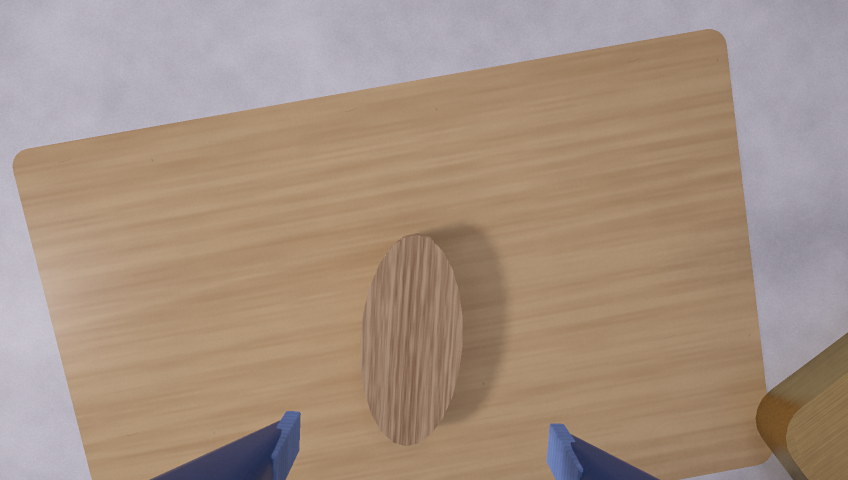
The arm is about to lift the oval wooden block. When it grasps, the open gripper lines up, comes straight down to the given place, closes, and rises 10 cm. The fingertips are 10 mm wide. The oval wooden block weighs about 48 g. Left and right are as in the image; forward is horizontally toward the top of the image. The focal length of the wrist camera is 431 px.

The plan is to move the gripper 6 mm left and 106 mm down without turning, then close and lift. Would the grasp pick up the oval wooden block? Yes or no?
Yes

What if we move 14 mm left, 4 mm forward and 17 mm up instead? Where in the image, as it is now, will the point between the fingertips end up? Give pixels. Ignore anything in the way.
(374, 455)

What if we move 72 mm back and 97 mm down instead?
(420, 468)
